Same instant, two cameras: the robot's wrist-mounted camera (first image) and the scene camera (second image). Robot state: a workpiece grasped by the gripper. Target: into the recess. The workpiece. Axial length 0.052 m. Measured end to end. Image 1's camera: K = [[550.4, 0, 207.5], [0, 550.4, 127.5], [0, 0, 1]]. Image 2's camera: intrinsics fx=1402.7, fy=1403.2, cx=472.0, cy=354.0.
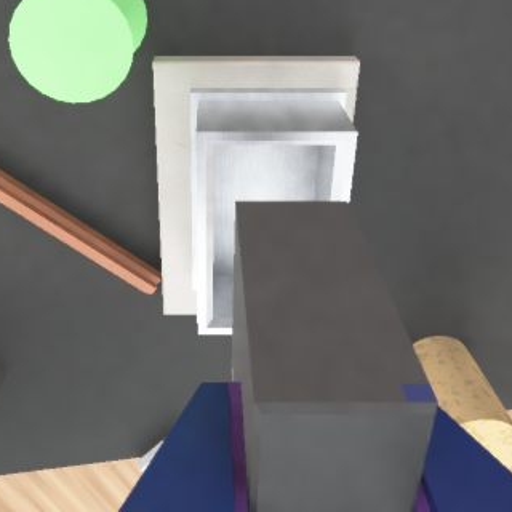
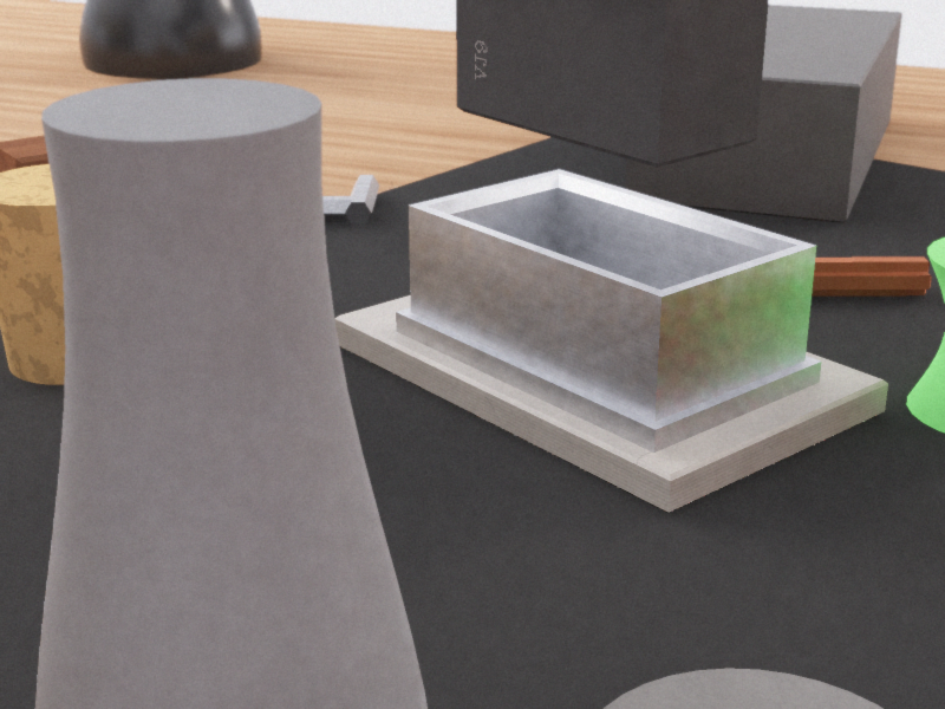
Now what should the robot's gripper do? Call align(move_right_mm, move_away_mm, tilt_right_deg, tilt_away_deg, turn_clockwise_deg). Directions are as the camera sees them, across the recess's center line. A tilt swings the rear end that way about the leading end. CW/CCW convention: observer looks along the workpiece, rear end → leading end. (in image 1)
align(-1.2, -0.6, 0, 0, 0)

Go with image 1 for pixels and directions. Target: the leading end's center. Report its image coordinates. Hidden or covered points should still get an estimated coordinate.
(284, 289)

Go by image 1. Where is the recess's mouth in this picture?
(270, 242)

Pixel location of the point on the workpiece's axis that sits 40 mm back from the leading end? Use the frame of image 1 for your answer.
(316, 452)

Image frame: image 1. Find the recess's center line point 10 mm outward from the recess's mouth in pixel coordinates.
(275, 267)

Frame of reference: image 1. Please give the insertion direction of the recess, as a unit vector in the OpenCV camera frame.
[0.00, -0.41, 0.91]

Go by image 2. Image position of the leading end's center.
(600, 127)

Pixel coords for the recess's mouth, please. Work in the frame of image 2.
(603, 224)

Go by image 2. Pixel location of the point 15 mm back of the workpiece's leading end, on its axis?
(603, 38)

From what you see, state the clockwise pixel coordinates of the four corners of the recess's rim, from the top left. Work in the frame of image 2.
(440, 206), (558, 177), (780, 244), (660, 283)

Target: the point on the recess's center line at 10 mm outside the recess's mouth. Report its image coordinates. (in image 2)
(605, 169)

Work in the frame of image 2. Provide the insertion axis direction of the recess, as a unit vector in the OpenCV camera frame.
[0.00, 0.92, 0.39]

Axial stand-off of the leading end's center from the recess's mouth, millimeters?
17.5 mm

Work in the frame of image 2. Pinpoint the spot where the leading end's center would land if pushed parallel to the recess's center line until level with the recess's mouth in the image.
(596, 225)

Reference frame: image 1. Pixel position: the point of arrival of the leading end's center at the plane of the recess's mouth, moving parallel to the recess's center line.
(275, 243)

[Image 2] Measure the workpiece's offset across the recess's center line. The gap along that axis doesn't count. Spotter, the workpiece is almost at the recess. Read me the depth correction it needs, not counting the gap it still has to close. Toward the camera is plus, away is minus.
-0.7 mm

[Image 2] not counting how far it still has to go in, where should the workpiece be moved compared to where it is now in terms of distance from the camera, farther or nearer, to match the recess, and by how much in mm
farther, 0.7 mm
